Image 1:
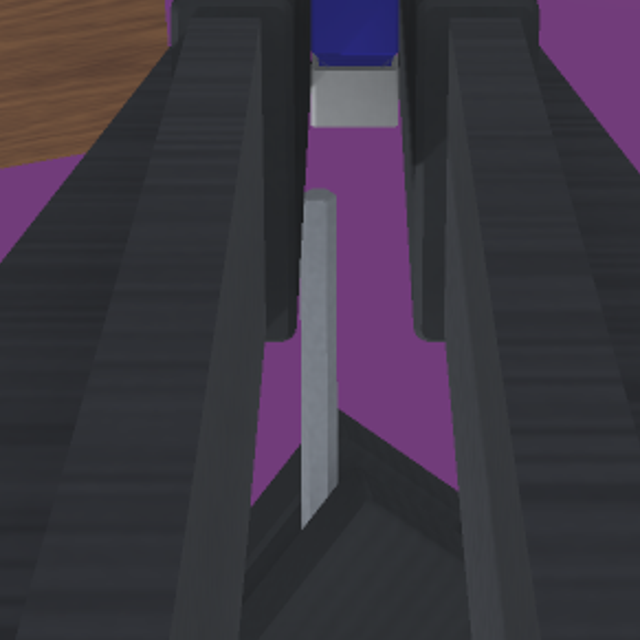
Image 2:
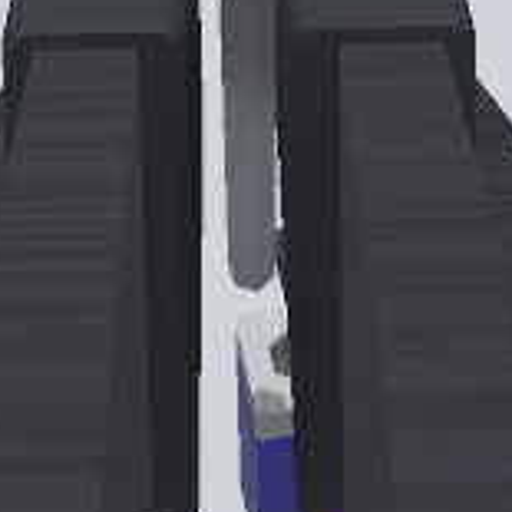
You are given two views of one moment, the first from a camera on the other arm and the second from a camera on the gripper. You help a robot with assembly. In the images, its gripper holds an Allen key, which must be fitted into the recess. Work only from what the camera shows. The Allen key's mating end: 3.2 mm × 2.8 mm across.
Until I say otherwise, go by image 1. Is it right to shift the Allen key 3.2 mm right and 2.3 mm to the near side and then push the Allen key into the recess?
Not yet. Twist the Allen key 2 deg clockwise, as seen from its tail end. Then make that move, and guide it straight in.
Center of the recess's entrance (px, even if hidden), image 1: (355, 114)
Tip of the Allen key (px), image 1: (318, 193)
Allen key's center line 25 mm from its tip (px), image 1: (319, 459)
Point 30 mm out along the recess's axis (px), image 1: (355, 441)
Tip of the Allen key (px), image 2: (251, 270)
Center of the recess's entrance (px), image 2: (294, 355)
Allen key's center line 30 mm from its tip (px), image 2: (248, 51)
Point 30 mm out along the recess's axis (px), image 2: (298, 157)
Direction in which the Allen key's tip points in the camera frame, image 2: [0.03, 0.56, 0.83]
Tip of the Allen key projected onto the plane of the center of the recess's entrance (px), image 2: (252, 317)
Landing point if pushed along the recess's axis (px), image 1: (318, 107)
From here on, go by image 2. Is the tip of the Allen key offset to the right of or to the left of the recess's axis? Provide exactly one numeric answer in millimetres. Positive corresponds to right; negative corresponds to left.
-2.9
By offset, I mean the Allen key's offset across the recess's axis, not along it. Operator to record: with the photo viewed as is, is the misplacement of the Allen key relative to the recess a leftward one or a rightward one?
Leftward
